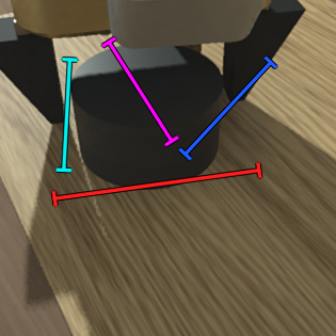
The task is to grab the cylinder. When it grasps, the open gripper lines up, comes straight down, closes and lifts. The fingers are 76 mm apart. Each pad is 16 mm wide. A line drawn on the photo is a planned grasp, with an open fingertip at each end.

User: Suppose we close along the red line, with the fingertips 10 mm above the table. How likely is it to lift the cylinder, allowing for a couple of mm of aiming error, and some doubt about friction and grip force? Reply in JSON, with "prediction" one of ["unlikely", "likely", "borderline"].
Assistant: {"prediction": "unlikely"}
